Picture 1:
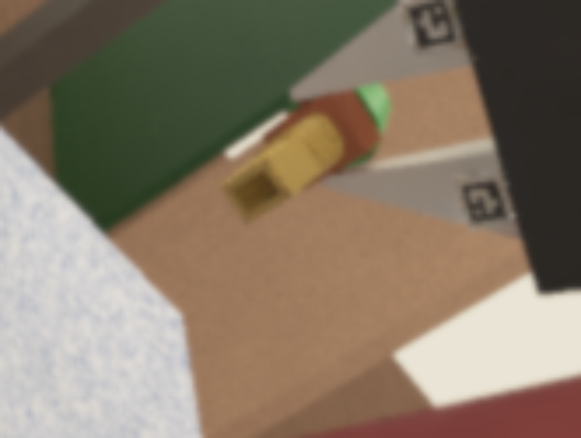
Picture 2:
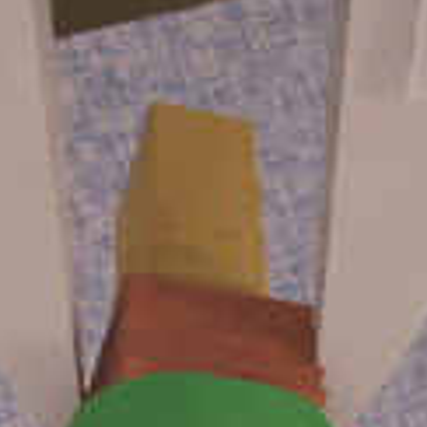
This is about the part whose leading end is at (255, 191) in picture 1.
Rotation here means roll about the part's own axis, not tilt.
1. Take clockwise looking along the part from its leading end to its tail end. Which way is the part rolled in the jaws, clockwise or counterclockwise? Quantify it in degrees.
Counterclockwise, 16°
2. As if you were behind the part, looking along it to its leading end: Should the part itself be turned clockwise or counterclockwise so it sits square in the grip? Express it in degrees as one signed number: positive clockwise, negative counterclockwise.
-16
